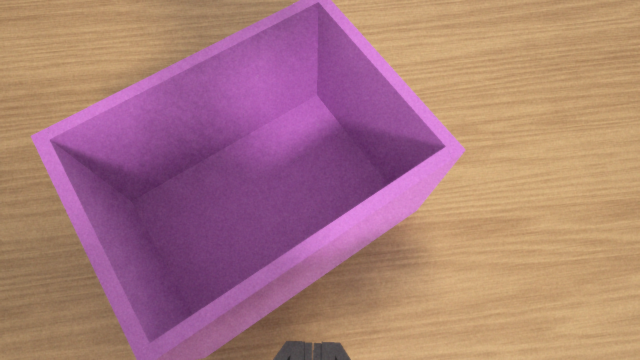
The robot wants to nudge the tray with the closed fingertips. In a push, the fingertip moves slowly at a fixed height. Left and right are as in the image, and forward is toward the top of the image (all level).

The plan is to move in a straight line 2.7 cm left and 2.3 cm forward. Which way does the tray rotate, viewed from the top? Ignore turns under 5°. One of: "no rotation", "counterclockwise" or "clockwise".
clockwise
